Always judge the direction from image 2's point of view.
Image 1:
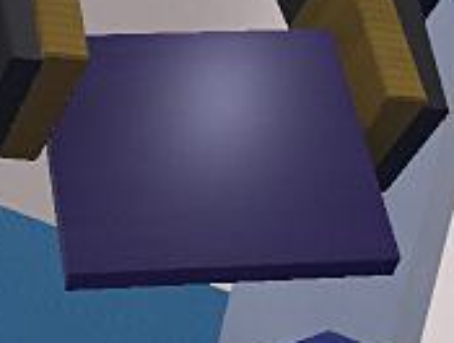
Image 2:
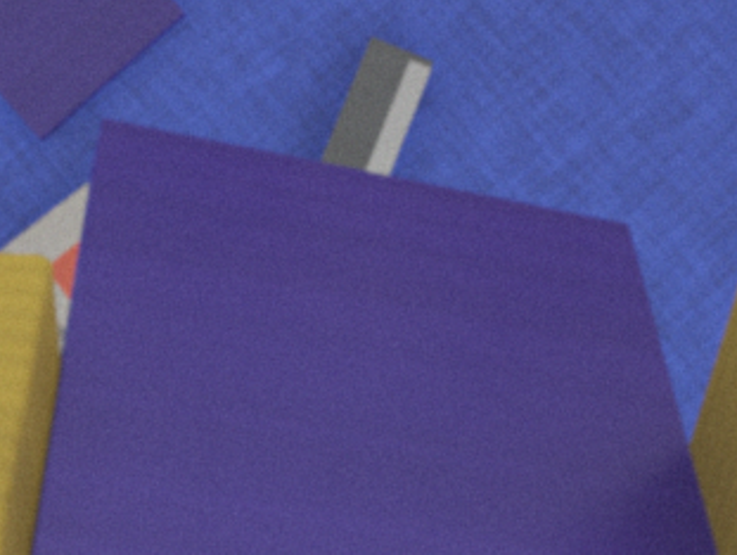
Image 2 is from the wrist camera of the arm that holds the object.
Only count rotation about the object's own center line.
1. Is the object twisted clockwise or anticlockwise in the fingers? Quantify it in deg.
13° clockwise
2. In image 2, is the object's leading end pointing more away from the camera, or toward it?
Away
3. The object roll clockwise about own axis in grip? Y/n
Yes
